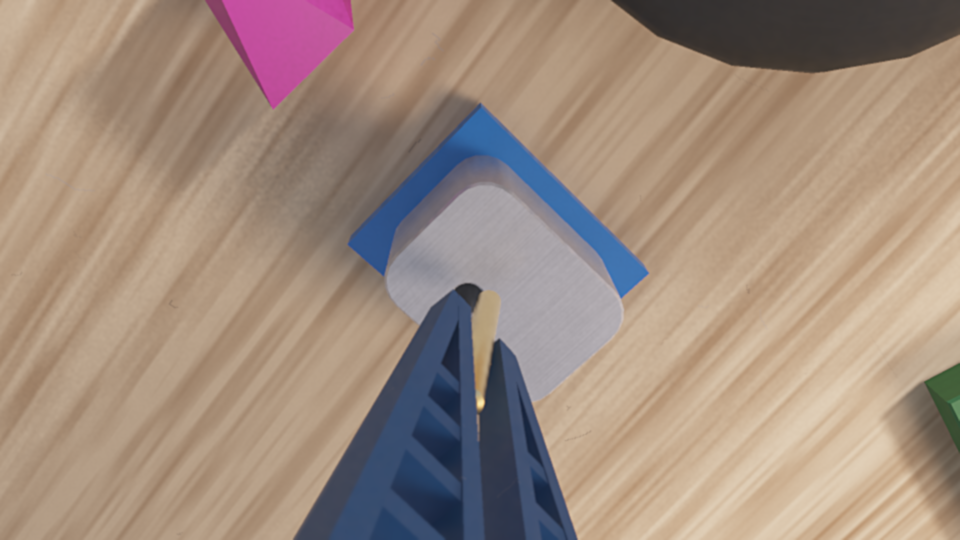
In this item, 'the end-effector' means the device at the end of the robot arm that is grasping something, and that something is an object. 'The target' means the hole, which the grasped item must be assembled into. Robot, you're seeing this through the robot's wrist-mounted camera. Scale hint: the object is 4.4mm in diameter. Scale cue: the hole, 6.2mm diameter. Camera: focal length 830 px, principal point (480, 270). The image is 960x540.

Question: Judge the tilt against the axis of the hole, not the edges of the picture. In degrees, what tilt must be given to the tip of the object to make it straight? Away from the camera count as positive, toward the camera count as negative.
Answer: -8°
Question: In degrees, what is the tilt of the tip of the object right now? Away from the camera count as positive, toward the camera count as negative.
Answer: +8°
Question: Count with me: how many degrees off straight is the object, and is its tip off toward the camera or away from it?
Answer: 8 degrees, away from the camera.
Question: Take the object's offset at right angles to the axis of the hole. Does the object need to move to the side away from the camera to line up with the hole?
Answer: Yes
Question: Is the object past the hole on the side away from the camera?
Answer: No
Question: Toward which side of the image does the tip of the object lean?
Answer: Right
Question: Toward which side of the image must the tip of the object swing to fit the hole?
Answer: Left
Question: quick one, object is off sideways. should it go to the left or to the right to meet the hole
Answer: to the left
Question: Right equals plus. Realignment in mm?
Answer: -4 mm
